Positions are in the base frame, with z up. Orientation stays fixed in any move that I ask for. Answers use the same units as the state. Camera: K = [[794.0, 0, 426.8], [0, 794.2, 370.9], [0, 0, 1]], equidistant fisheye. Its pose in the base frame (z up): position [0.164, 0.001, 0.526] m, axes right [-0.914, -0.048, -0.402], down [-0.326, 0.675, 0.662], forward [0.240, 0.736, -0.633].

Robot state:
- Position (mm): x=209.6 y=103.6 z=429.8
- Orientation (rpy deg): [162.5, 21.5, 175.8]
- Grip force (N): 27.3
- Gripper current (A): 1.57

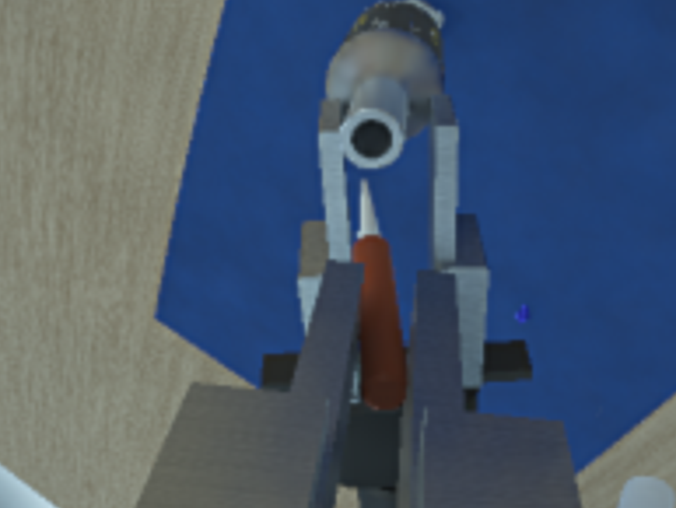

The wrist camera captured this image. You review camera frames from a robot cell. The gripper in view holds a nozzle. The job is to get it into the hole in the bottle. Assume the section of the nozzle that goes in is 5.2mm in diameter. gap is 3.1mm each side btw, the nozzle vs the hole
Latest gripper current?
1.57 A
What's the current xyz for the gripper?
x=209.6 y=103.6 z=429.8
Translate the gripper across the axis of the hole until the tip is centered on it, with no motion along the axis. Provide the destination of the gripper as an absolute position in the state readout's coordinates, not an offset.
x=209.5 y=96.7 z=428.0
